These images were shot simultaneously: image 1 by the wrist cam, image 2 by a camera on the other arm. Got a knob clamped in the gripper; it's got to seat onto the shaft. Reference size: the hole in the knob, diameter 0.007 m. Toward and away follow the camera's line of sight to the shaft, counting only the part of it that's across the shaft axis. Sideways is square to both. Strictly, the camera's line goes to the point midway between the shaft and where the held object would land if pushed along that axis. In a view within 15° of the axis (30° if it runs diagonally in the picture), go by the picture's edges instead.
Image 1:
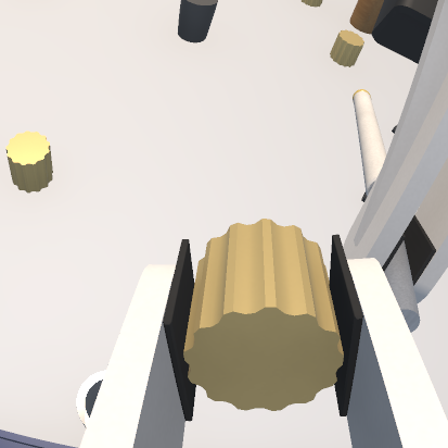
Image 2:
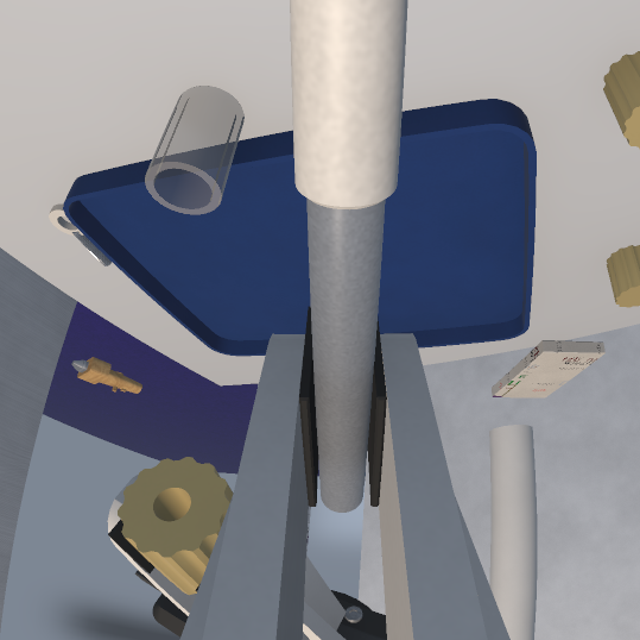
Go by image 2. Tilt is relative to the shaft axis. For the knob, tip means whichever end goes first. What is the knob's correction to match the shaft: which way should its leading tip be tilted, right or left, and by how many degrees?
Right, 7 degrees
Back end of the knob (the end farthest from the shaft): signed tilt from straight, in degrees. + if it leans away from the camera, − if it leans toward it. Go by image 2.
-6°
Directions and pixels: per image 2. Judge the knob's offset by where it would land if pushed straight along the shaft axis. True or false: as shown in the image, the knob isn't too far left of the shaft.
False
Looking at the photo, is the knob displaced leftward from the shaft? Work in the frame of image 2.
Yes
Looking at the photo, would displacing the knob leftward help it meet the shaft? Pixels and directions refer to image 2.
No
